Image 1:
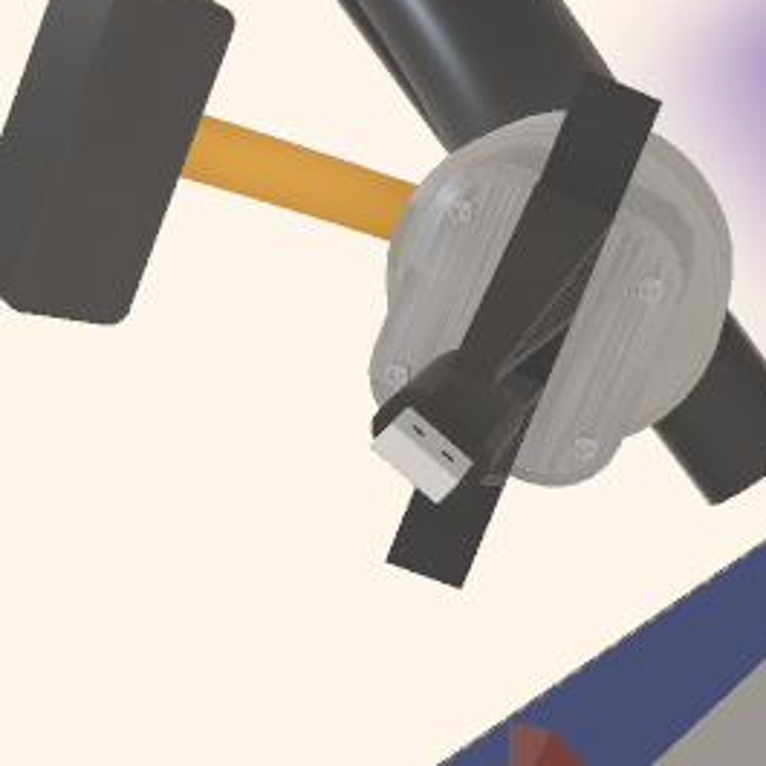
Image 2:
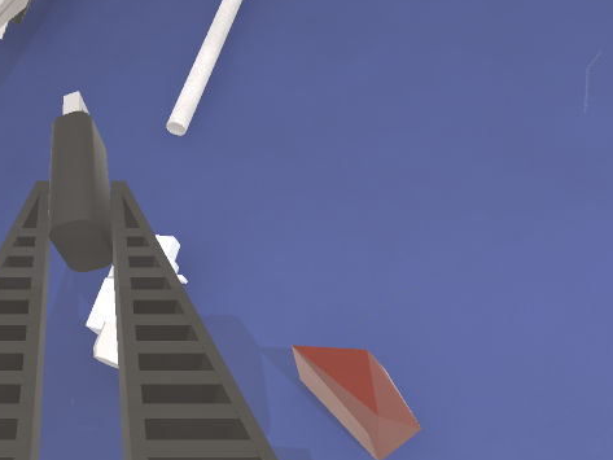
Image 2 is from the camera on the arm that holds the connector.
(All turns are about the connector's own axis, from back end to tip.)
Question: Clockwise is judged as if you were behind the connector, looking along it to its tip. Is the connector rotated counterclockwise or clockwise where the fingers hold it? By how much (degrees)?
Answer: Counterclockwise, 21.1°
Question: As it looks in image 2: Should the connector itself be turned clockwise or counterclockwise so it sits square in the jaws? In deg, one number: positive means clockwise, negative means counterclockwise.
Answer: 21.1
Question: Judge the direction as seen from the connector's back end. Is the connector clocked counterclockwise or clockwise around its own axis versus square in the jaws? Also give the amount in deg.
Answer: Counterclockwise, 21.1°
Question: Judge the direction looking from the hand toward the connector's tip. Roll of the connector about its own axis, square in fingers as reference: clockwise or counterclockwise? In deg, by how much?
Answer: Counterclockwise, 21.1°
